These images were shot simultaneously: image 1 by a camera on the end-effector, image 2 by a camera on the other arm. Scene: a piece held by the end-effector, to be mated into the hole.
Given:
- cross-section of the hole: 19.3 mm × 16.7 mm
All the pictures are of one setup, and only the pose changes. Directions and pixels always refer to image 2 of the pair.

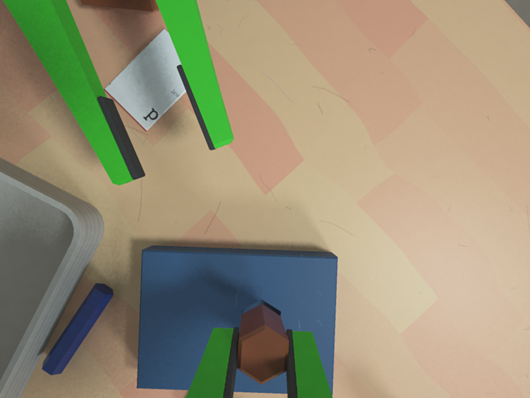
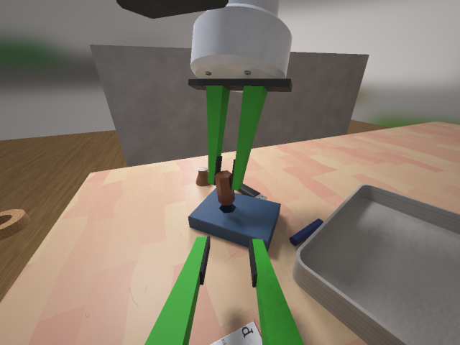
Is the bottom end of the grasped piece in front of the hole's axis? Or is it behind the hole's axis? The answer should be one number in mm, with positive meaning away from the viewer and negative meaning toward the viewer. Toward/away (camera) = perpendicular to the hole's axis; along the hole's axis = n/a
-1.7
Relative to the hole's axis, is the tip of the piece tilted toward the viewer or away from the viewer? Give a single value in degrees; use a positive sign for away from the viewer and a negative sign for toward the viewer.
4
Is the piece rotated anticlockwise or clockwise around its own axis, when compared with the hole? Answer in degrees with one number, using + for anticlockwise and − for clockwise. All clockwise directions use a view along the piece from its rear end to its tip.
-1
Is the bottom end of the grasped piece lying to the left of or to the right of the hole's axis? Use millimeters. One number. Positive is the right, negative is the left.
-0.7
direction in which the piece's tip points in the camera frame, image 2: [0.08, 0.85, 0.52]

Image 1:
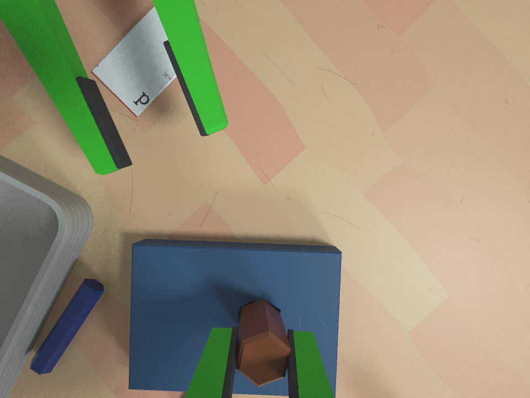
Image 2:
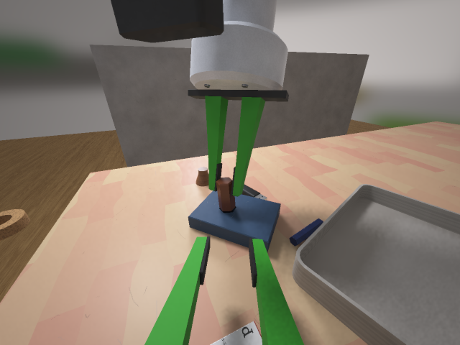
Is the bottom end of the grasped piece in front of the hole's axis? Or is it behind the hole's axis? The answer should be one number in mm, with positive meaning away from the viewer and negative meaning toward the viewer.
-0.3
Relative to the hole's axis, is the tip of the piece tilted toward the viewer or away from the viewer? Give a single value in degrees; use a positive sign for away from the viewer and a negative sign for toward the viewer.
-1
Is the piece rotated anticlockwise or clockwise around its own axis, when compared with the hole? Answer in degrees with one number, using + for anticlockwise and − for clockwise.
-9
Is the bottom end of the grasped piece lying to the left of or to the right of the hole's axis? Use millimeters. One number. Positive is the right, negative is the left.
-0.2
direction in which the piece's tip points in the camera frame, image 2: [0.08, 0.89, 0.44]

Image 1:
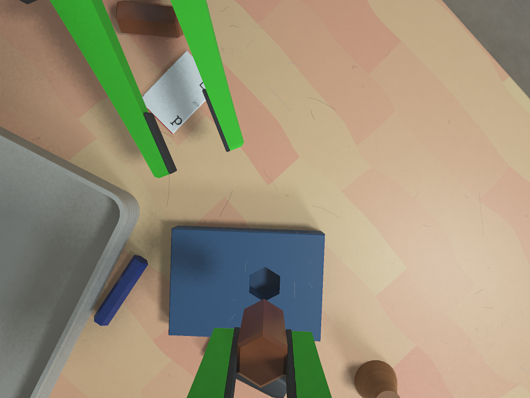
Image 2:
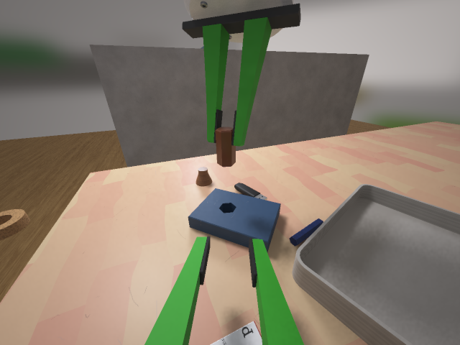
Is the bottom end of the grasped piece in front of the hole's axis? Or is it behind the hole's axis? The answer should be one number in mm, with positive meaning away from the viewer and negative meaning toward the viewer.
0.0
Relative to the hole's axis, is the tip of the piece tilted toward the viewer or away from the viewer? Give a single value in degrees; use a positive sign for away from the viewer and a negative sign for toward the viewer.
0
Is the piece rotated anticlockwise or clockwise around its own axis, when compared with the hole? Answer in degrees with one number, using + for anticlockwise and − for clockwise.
0
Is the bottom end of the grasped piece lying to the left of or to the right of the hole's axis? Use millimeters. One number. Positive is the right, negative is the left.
0.0
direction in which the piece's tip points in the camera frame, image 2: [0.01, 0.89, 0.46]

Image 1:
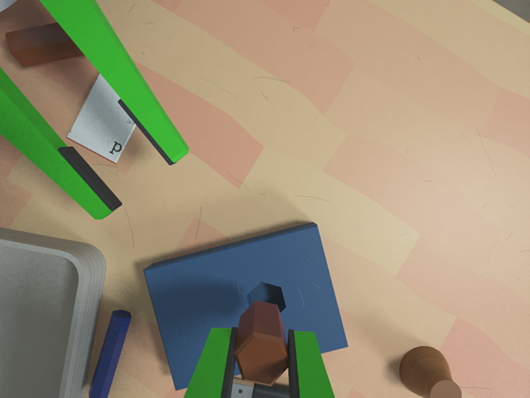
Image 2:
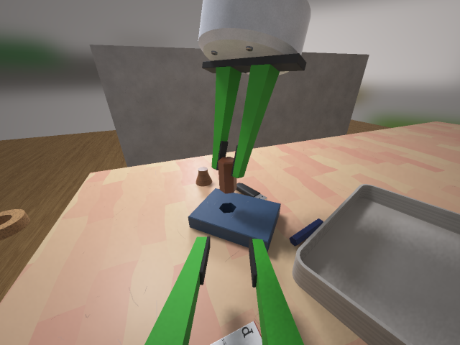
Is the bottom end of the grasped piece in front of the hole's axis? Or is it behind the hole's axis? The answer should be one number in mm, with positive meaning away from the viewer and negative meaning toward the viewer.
-1.2
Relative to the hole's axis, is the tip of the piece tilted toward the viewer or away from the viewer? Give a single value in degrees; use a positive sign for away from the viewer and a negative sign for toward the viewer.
0
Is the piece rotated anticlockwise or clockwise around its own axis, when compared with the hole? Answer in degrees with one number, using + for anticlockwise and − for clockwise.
3
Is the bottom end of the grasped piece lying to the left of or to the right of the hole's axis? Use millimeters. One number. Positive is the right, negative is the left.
1.2
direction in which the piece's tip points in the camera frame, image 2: [0.03, 0.89, 0.46]
